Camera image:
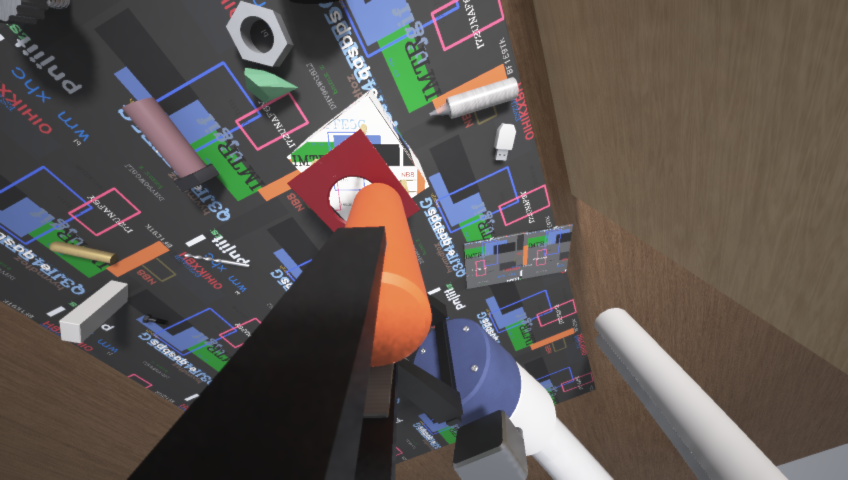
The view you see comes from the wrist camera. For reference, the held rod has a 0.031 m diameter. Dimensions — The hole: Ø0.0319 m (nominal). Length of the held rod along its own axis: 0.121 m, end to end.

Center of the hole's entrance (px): [355, 201]
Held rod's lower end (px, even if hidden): [378, 206]
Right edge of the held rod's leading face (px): [399, 209]
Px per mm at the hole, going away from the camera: 1.5
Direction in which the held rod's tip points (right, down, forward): [-0.13, -0.37, 0.92]
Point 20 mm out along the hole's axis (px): [352, 214]
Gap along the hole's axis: 3.3 mm
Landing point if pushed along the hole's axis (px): [378, 204]
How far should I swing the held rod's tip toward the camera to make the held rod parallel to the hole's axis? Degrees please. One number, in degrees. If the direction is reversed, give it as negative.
8
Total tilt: 8°
